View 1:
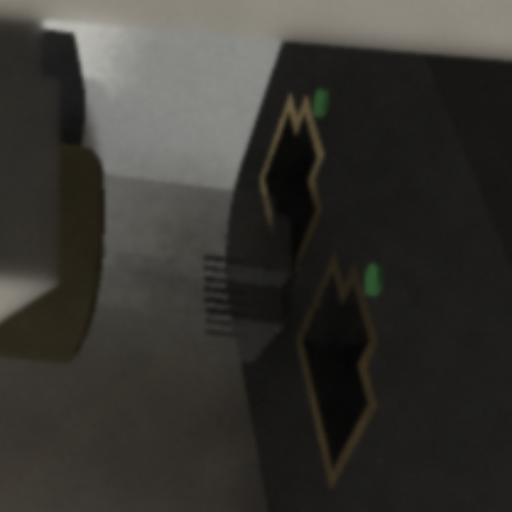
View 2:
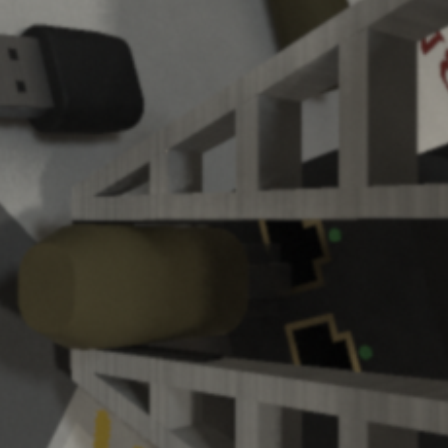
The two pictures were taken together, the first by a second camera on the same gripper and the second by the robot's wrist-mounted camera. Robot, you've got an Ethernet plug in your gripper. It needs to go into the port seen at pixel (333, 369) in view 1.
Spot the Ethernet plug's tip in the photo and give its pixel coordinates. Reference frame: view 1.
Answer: [266, 279]

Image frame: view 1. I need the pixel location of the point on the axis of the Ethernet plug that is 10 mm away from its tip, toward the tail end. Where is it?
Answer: [145, 265]

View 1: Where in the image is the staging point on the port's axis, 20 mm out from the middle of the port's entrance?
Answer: [42, 348]

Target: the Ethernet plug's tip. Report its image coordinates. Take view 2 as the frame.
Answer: [262, 278]

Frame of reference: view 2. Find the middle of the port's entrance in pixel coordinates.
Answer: [319, 362]

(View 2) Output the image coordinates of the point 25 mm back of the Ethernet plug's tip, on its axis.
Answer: [170, 282]

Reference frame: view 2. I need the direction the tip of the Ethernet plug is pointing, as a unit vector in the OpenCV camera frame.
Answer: [0.69, 0.01, 0.72]

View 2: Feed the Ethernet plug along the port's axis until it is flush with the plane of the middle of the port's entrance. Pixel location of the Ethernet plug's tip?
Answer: [263, 278]

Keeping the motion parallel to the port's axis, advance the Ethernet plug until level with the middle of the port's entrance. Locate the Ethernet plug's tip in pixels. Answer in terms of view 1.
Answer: [272, 280]

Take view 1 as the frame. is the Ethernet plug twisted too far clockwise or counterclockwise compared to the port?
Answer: clockwise

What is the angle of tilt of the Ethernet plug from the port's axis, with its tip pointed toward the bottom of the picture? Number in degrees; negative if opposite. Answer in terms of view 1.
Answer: 2

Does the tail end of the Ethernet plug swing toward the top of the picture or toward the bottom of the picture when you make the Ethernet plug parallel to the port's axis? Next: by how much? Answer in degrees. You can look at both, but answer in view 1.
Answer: 2 deg down

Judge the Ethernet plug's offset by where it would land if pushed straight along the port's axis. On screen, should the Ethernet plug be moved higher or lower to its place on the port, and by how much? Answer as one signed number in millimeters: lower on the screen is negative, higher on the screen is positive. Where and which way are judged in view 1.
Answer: -6.2 mm

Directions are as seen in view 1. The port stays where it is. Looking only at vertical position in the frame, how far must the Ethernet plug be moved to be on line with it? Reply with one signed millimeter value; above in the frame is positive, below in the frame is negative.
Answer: -6.2 mm

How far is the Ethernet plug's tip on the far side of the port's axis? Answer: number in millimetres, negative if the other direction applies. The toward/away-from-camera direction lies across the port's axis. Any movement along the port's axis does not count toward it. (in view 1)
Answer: 15.2

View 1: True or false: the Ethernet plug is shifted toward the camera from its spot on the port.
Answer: False

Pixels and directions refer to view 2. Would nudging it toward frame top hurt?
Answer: Yes

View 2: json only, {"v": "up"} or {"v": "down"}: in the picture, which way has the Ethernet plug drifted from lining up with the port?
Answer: {"v": "up"}
